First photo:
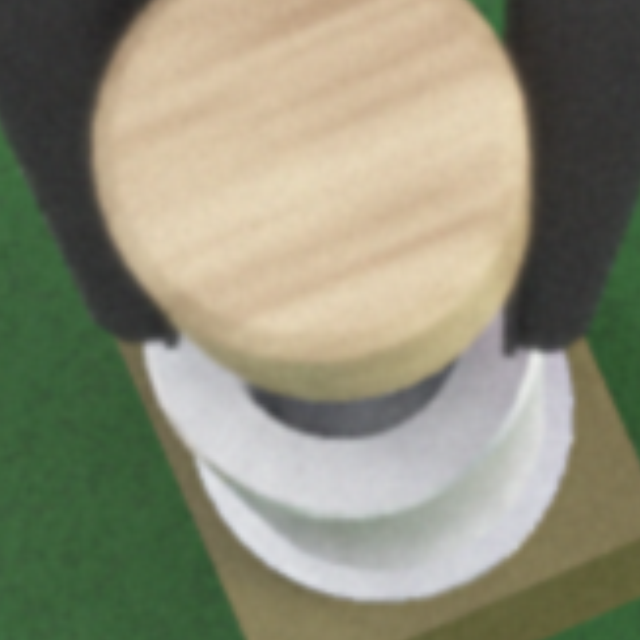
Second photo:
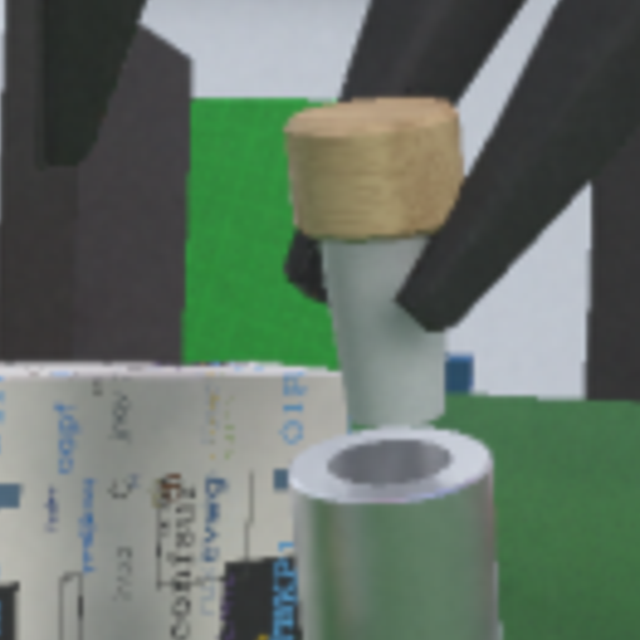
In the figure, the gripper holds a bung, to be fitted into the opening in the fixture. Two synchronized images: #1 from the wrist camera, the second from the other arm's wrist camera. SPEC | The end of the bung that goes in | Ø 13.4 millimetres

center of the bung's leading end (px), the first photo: (367, 298)
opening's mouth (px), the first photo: (342, 319)
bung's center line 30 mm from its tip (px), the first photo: (316, 163)
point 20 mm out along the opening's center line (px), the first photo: (309, 244)
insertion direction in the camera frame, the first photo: [-0.02, 0.04, 1.00]
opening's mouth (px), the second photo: (389, 461)
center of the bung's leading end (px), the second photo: (396, 411)
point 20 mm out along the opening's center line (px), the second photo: (376, 291)
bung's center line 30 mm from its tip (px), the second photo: (374, 145)
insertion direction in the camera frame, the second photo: [0.12, 0.95, 0.30]
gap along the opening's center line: 6.5 mm
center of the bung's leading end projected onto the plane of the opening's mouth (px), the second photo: (400, 465)
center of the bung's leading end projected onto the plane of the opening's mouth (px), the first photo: (375, 320)
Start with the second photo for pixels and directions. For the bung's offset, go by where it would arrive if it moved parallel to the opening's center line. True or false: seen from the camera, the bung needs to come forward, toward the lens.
False
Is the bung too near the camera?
Yes
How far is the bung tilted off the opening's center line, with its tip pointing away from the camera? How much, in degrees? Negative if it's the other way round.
0
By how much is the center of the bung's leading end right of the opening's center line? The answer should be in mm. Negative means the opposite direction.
1.2
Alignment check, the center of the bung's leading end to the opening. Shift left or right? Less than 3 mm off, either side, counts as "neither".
neither
